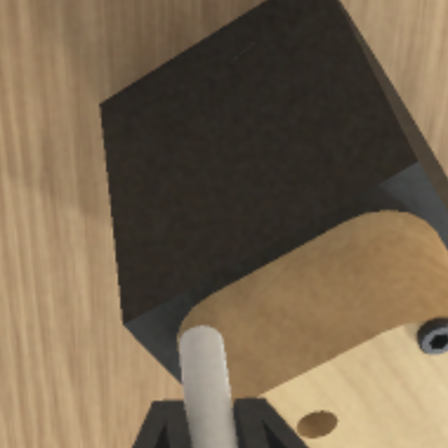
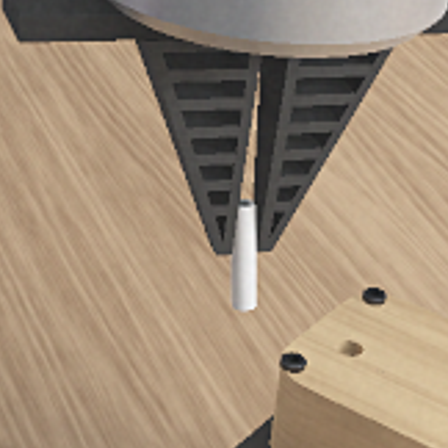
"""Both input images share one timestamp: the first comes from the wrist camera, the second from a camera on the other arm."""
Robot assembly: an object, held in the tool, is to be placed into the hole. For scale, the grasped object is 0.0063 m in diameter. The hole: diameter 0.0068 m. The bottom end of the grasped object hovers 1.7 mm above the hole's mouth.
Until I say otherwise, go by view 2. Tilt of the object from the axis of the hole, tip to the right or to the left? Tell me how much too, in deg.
Right, 6.7°
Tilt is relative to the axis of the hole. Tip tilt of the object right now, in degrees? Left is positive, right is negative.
-6.7°
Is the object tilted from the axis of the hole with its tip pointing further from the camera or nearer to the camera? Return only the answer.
Nearer
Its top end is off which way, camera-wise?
Away from the camera.
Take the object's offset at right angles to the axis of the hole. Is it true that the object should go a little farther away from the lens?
No
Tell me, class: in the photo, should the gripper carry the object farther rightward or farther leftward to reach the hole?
It should carry it farther rightward.
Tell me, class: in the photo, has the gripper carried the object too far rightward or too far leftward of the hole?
It has carried it too far leftward.
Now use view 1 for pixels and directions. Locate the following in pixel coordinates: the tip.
(201, 343)
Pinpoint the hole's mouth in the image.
(317, 424)
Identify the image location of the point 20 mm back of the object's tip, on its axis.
(211, 438)
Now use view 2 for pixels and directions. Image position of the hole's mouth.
(349, 348)
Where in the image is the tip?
(243, 305)
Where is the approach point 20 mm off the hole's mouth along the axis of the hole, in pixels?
(361, 281)
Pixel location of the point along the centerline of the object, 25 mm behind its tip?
(242, 214)
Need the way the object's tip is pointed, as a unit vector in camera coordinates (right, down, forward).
[-0.02, 0.90, 0.43]
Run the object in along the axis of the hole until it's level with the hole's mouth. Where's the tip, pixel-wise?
(243, 310)
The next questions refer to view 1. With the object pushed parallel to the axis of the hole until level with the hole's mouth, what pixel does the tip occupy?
(199, 335)
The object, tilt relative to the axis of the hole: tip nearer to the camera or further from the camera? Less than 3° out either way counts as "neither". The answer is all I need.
Further
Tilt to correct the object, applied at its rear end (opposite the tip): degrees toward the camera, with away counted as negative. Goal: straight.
-9.0°
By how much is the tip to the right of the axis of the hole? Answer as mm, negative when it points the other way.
-15
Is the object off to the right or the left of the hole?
It's off to the left.
